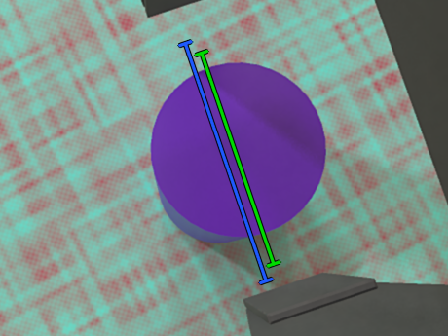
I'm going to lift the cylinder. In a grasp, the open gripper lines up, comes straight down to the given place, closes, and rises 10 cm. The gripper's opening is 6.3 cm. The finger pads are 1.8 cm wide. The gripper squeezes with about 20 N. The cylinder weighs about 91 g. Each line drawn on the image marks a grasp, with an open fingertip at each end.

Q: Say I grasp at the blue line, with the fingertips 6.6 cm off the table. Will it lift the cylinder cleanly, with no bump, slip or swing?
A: Yes.
